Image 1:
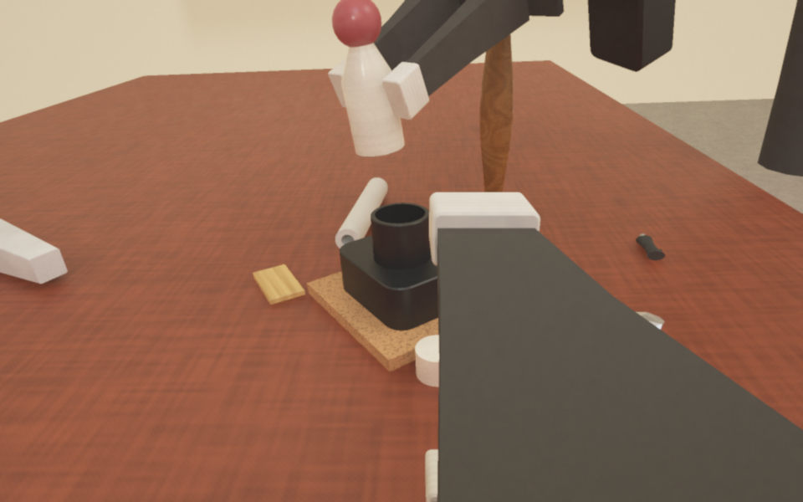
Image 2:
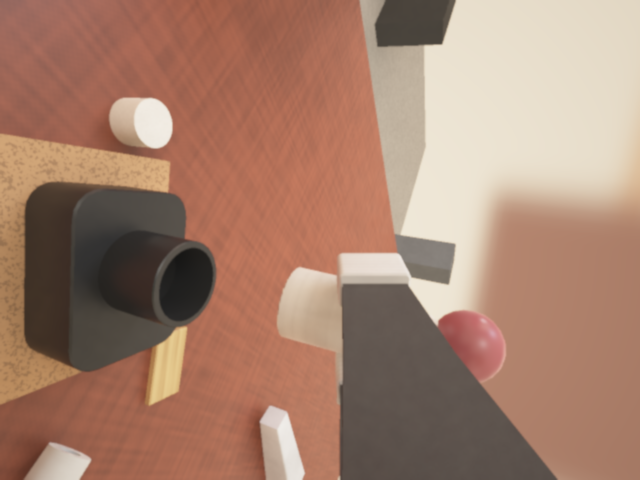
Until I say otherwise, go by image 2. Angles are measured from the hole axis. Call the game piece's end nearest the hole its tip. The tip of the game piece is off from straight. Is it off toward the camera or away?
toward
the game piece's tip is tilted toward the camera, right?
yes
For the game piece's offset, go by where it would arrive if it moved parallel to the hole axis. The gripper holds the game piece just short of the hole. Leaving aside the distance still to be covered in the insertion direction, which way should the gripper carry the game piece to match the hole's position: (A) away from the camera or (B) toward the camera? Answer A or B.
B
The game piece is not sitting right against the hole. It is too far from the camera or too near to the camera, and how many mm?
Too far from the camera, by 9 mm.
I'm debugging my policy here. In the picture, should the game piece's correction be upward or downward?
Downward
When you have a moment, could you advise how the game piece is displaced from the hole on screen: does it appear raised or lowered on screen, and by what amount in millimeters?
Raised, 3 mm
